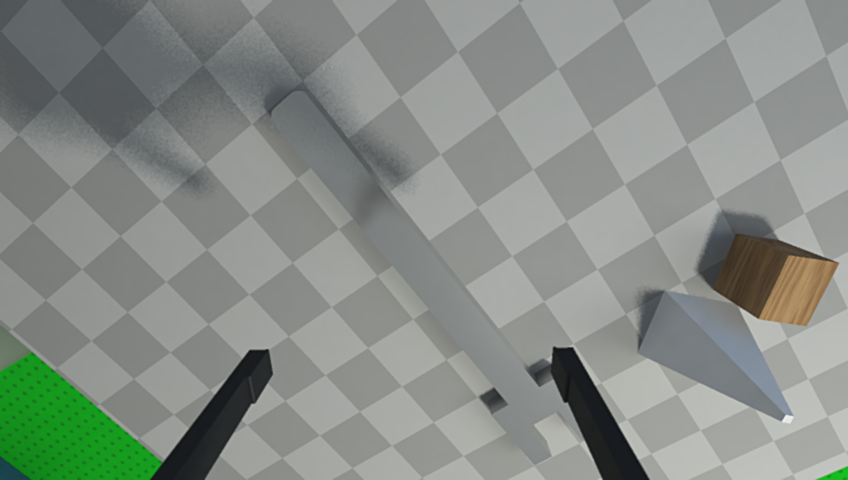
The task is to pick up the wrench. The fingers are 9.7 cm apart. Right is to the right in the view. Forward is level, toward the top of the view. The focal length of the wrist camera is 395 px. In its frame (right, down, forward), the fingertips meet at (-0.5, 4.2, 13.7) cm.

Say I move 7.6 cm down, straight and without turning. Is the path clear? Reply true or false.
true
